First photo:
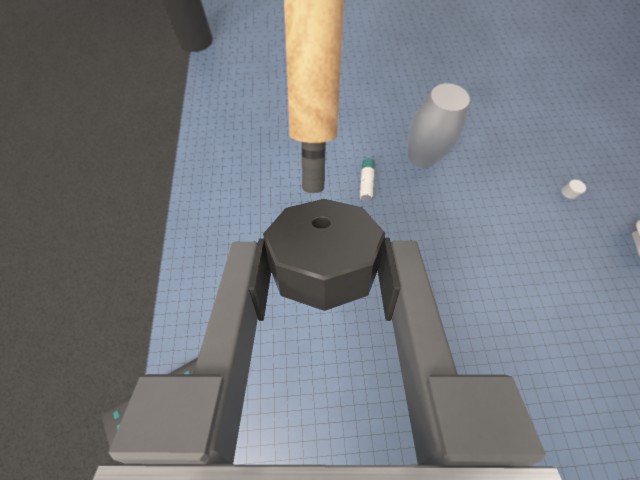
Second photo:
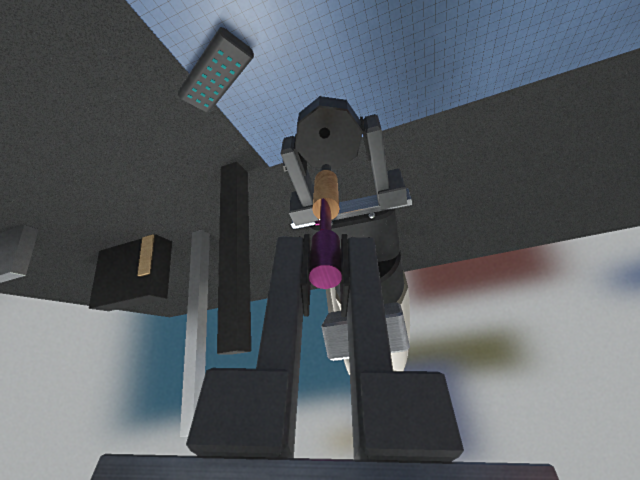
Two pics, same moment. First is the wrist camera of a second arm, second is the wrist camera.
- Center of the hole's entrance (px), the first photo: (321, 222)
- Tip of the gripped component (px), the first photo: (313, 188)
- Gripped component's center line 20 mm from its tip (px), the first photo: (313, 116)
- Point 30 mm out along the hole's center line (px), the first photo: (320, 144)
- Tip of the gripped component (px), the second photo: (326, 169)
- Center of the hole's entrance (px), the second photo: (324, 133)
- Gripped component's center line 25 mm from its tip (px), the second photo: (326, 188)
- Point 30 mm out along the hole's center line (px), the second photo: (324, 157)
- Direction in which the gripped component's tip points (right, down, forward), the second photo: [0.02, -0.60, 0.80]
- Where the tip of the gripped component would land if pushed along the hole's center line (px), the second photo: (326, 151)
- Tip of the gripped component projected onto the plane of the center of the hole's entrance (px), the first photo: (315, 244)

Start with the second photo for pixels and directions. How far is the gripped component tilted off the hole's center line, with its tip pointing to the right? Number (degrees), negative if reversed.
0

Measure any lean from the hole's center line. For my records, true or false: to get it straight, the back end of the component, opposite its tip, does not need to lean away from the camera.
False

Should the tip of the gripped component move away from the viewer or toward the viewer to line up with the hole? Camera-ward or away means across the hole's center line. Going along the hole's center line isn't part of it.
Toward

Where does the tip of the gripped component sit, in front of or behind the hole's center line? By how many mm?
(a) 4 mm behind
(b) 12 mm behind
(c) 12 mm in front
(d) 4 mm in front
b

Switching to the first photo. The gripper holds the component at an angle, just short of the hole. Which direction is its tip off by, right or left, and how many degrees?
Left, 2 degrees

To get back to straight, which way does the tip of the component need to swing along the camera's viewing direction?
Away from the camera

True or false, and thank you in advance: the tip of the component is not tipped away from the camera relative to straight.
True
